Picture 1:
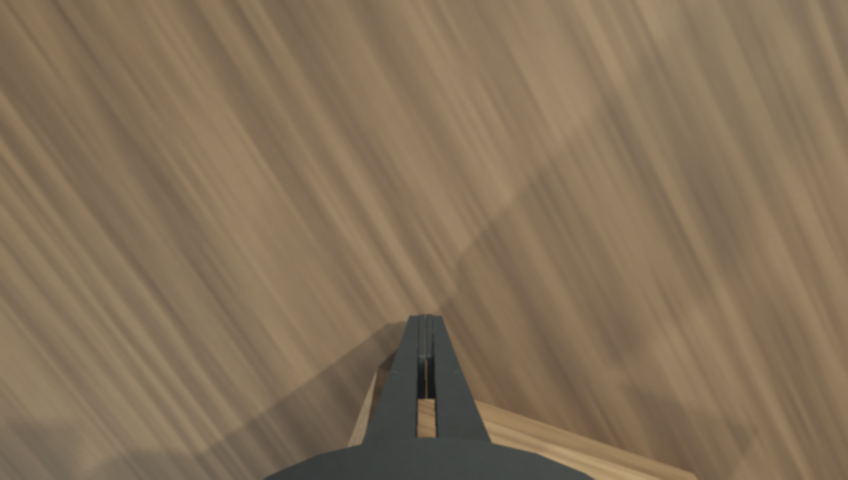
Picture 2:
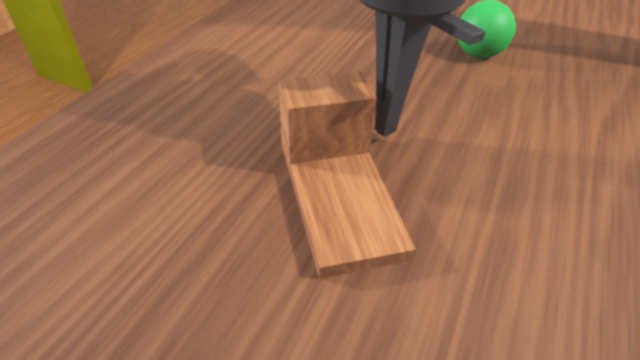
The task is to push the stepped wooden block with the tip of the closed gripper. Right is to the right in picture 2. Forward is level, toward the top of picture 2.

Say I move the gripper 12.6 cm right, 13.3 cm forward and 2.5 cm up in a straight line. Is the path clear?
No
